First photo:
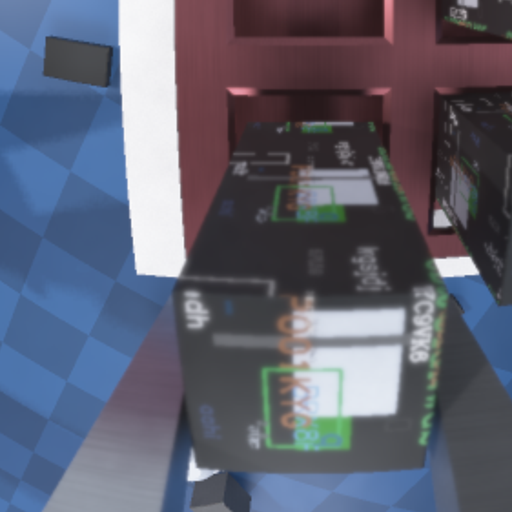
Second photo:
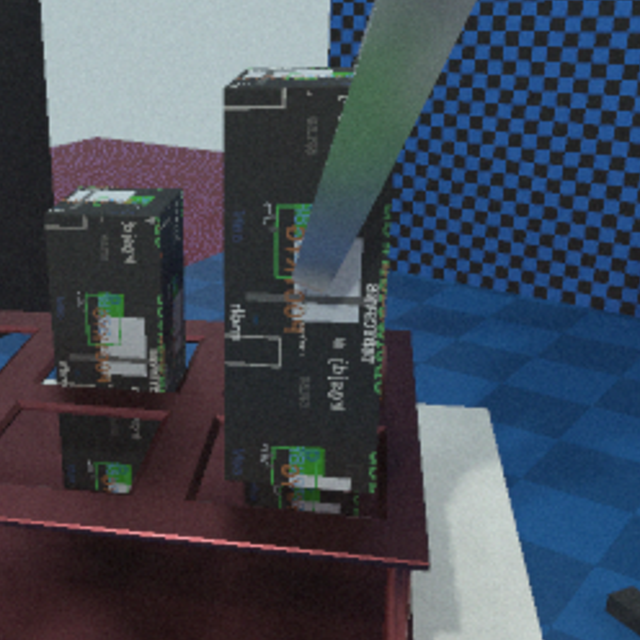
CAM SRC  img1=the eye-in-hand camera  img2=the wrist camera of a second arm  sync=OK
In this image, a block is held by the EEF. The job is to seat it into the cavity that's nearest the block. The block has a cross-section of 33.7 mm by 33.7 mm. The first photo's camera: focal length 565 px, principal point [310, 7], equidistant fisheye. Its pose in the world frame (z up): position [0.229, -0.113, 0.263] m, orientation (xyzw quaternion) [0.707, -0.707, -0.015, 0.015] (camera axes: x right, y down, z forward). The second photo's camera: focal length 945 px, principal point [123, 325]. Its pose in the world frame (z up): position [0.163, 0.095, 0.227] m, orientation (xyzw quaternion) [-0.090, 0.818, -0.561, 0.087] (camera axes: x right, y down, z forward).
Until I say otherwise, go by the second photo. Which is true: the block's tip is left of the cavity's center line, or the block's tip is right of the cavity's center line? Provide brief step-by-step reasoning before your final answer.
Tip at [303, 452], cavity at [291, 461]
Gap along the axis ≈ 2.7 mm
Pushed straight in, it lands at [303, 462]
Its miss has a component of 11.6 px right
Scale that way ≈ 4.14 px/mm
Offset = 11.6 / 4.14 = 2.8 mm
So: Right
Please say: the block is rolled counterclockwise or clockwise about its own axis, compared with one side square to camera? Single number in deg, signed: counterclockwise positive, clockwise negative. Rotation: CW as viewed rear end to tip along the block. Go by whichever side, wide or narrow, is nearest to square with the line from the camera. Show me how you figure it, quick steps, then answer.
Across its tip, its midline runs from [234, 447] to [374, 458]
Square to the camera, that would run from [234, 448] to [374, 456]
So it's rolled about 3° clockwise
So: -3
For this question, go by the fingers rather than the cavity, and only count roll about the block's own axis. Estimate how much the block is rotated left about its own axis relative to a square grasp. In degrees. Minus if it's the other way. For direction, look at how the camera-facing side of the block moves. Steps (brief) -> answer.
Across its tip, its midline runs from [234, 447] to [374, 458]
Square in the fingers, that would run from [234, 447] to [374, 458]
So it's rolled about 0°
So: 0
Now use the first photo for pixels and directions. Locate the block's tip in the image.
[310, 180]
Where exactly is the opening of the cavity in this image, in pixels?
[309, 167]
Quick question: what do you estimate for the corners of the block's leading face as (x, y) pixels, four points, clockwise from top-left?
[248, 121], [372, 121], [369, 233], [251, 233]
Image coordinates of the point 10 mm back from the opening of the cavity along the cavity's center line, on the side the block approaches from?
[309, 179]
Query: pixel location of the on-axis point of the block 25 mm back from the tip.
[310, 215]
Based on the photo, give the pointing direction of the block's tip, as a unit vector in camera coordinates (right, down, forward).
[0.00, -0.04, 1.00]
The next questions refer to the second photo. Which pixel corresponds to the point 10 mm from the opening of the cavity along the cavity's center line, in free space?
[292, 425]
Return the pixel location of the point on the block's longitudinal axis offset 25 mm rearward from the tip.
[306, 358]
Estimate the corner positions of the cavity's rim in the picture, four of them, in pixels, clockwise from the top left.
[221, 418], [378, 430], [378, 514], [194, 497]
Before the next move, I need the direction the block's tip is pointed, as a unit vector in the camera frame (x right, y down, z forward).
[0.04, 0.93, 0.35]
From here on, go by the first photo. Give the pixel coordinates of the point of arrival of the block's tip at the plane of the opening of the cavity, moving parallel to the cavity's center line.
[310, 176]
